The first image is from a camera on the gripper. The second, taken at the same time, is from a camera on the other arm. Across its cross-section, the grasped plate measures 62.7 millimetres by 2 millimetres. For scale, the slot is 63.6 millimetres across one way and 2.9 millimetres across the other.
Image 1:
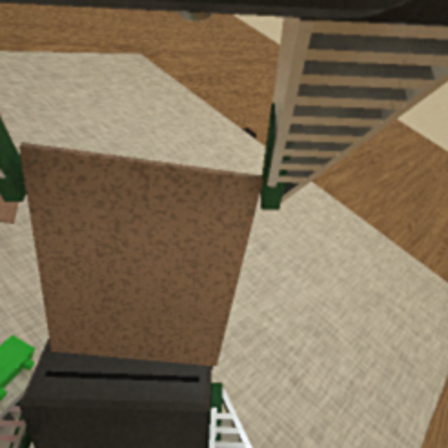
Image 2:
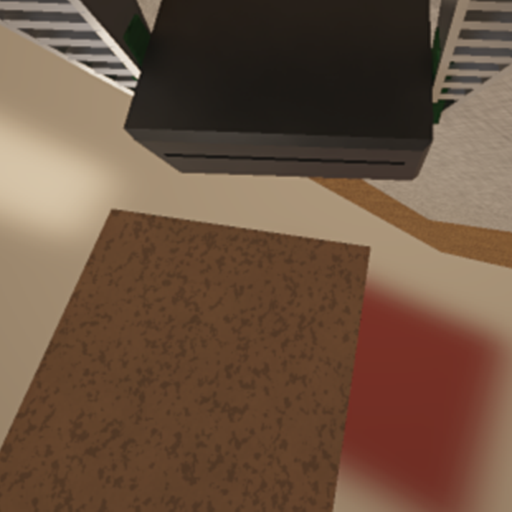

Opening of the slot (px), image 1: (122, 376)
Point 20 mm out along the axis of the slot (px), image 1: (118, 345)
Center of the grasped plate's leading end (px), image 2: (240, 228)
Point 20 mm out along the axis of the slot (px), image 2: (275, 236)
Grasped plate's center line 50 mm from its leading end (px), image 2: (157, 504)
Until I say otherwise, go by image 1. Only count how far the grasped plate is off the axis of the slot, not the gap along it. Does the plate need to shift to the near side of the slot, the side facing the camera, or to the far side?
far
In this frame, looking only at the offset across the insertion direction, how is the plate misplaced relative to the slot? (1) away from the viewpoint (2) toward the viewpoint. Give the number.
2
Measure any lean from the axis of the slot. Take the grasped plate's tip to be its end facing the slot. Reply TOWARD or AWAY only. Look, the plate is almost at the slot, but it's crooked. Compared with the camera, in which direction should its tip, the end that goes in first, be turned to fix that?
TOWARD
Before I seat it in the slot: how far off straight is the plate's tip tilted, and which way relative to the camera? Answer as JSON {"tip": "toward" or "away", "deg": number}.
{"tip": "away", "deg": 7.1}
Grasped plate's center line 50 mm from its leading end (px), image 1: (140, 270)
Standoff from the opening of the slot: 19 mm
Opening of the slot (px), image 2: (285, 159)
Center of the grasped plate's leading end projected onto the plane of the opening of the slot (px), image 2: (252, 153)
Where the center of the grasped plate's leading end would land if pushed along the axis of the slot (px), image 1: (139, 386)
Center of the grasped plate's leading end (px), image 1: (136, 356)
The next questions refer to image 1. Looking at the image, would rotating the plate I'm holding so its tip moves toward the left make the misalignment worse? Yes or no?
Yes
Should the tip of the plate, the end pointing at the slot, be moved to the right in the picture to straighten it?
Yes
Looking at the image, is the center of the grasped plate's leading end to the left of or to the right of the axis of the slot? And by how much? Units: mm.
Right, 6 mm
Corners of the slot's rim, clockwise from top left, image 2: (162, 153), (405, 161), (404, 165), (166, 156)
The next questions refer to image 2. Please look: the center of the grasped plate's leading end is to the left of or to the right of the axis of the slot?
Left
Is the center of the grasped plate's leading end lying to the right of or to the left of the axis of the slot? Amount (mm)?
Left, 8 mm
